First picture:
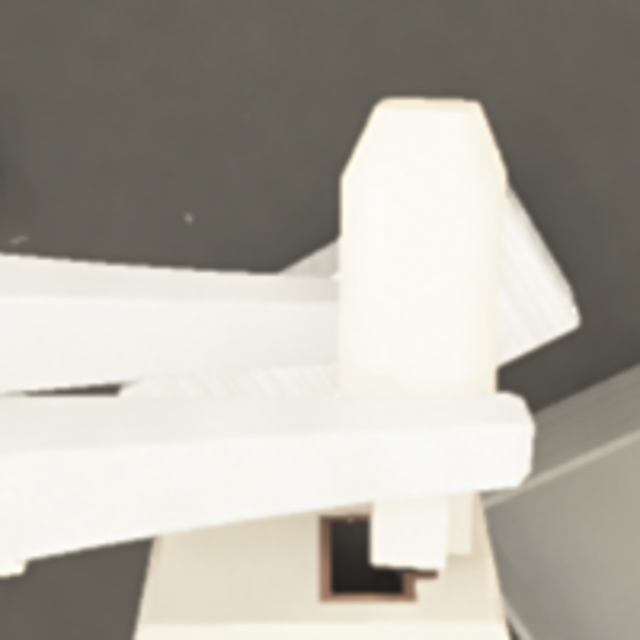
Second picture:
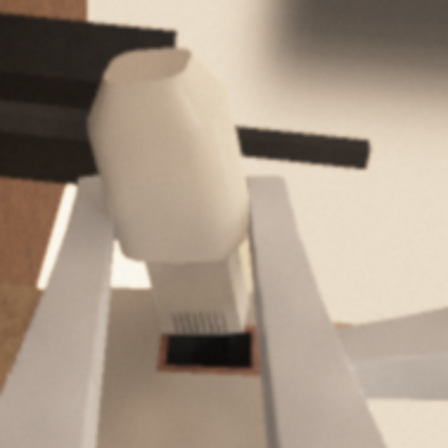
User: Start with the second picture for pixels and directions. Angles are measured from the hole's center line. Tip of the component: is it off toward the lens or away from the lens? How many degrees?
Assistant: Toward the lens, 1.7°
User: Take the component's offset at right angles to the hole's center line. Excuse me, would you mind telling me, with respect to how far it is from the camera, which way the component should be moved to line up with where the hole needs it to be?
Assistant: Nearer the camera
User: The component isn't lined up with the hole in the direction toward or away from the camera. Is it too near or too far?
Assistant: Too far
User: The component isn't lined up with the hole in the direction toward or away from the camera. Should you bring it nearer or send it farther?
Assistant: Nearer
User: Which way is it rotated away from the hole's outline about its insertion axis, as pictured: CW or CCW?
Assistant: CW
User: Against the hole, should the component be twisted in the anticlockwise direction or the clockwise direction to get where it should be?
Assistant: anticlockwise
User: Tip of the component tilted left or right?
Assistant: Right
